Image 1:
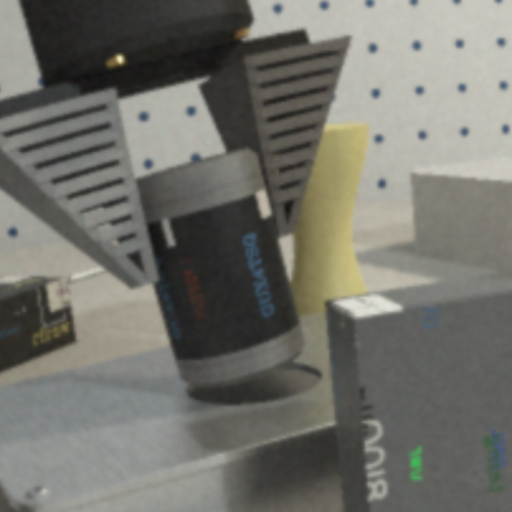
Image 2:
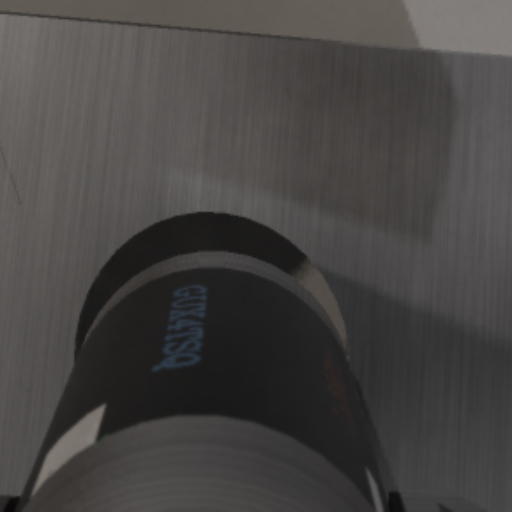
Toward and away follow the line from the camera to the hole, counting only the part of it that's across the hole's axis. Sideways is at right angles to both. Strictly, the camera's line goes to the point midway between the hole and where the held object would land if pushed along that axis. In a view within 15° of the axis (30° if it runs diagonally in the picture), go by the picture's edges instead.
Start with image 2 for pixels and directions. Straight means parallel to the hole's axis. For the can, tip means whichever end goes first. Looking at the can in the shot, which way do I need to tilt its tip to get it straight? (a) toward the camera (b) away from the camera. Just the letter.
b
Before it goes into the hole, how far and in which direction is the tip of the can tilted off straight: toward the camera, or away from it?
3° toward the camera
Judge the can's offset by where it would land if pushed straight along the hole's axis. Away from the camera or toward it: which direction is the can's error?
Away from the camera.
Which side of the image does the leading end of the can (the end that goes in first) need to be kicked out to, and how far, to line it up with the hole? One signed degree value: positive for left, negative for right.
-9°
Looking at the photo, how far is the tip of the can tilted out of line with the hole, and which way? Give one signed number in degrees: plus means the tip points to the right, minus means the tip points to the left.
-9°
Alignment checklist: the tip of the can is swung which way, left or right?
left
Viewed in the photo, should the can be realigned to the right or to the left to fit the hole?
Left
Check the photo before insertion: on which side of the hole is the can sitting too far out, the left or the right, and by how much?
The right, 1.9 mm
